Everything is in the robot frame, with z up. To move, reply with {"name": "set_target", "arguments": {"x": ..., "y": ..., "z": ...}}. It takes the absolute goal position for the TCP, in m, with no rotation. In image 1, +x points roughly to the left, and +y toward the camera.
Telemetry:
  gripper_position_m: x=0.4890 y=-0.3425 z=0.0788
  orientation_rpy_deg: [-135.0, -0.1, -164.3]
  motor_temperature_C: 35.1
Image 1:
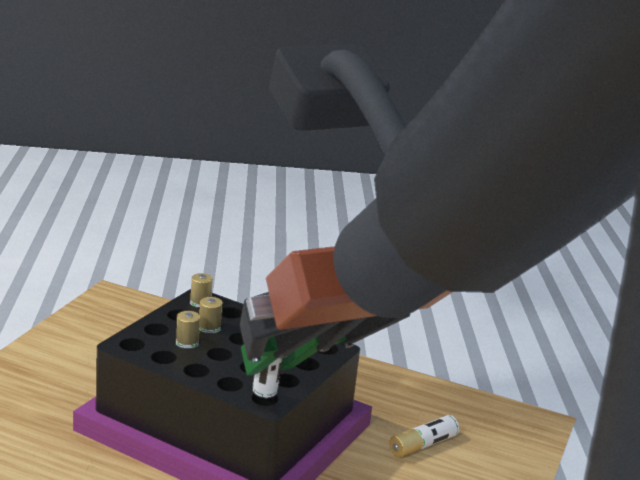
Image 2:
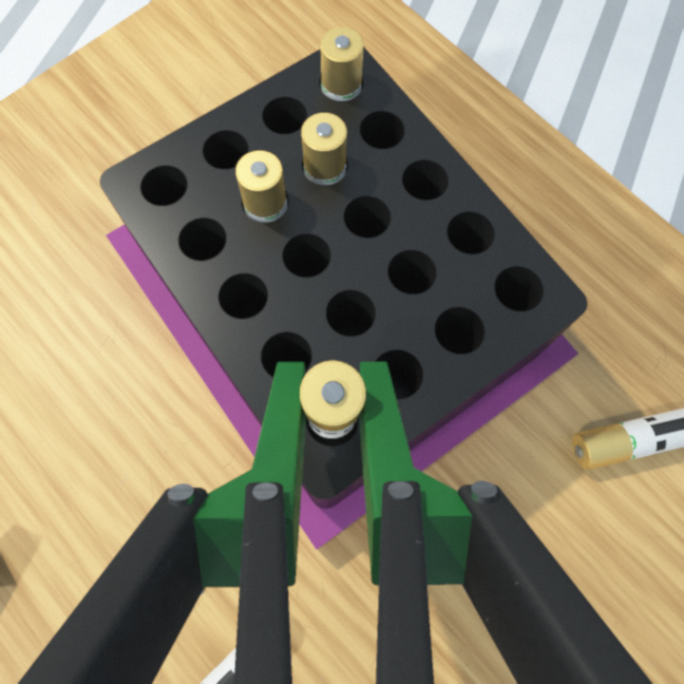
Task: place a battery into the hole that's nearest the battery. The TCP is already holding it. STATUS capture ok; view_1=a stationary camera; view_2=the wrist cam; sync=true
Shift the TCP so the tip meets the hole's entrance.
{"name": "set_target", "arguments": {"x": 0.4887, "y": -0.3417, "z": 0.0736}}
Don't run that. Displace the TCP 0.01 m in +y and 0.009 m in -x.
{"name": "set_target", "arguments": {"x": 0.4800, "y": -0.3325, "z": 0.0788}}
